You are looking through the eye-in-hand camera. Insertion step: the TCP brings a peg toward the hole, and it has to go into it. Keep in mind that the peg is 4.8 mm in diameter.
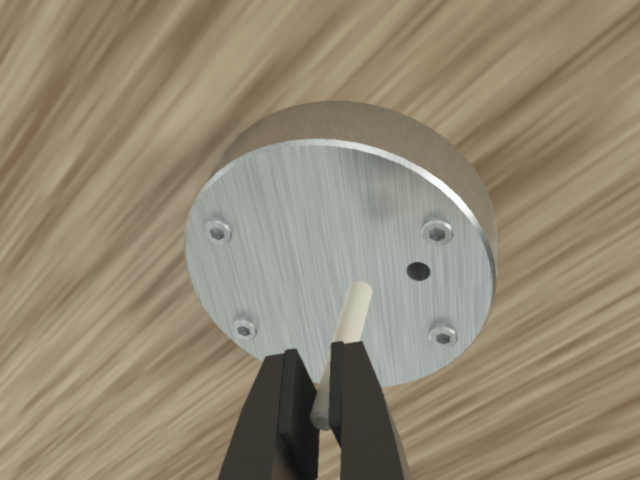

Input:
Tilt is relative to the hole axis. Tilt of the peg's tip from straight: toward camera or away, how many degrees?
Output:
Toward, 2.8°
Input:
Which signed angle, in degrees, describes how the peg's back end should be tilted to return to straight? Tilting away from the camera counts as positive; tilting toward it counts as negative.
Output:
-2.8°
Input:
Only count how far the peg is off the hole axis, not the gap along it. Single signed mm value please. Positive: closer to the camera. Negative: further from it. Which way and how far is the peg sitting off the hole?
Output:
4.3
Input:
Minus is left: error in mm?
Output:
-10.8 mm
